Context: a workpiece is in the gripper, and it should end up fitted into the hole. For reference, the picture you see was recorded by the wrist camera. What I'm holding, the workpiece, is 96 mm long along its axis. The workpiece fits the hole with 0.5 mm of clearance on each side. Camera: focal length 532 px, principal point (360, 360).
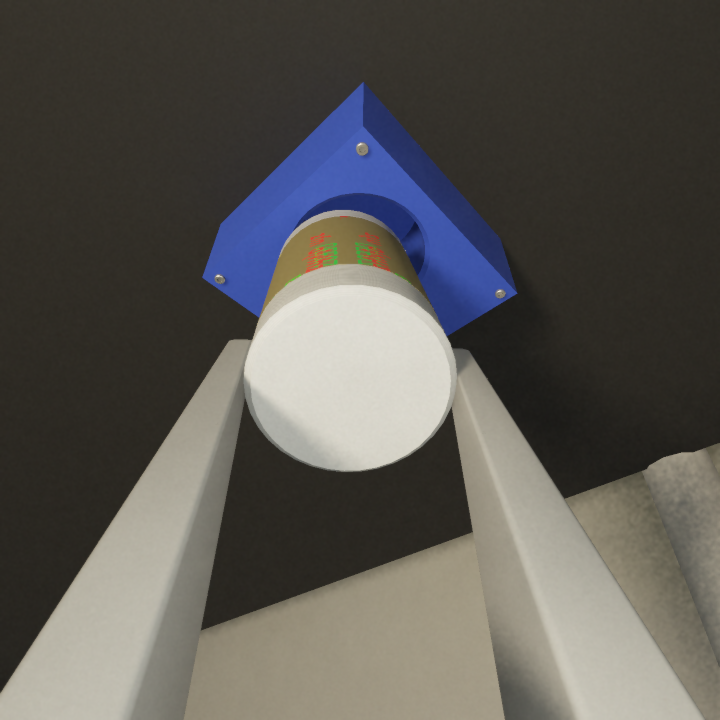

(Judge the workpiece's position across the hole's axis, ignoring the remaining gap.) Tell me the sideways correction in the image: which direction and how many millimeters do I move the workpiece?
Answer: Right, 6.5 mm
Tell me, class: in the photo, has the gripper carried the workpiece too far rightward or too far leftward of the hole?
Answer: It has carried it too far leftward.
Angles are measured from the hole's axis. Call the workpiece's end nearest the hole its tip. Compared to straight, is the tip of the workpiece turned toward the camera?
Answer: No
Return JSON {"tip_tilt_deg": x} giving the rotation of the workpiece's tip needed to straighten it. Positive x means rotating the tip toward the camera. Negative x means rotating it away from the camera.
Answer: {"tip_tilt_deg": 20}
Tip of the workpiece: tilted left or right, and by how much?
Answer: Left by 3°
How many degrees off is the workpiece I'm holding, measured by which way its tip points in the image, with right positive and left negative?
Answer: -3°
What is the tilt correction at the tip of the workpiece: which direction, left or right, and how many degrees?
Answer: Right, 3°
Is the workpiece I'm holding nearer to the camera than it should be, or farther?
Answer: It's farther than it should be.
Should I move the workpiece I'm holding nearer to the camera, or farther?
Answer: I should move it nearer.
